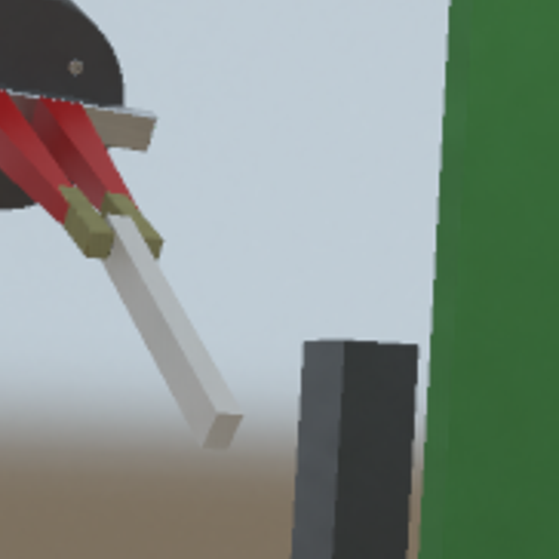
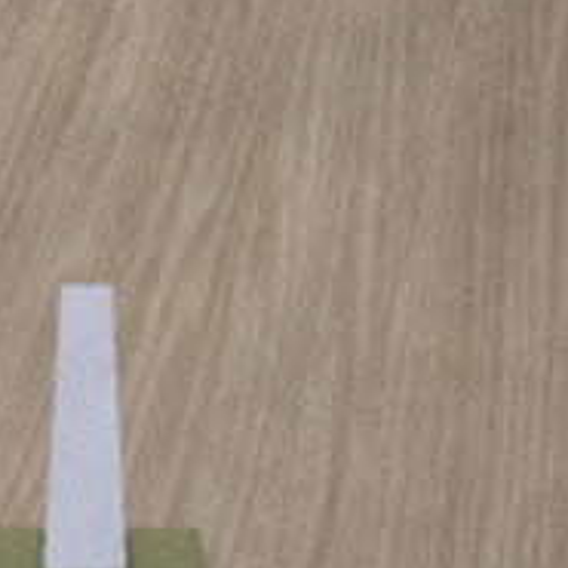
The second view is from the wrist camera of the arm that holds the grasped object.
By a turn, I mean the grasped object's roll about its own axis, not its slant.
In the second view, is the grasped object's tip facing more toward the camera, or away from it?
Away
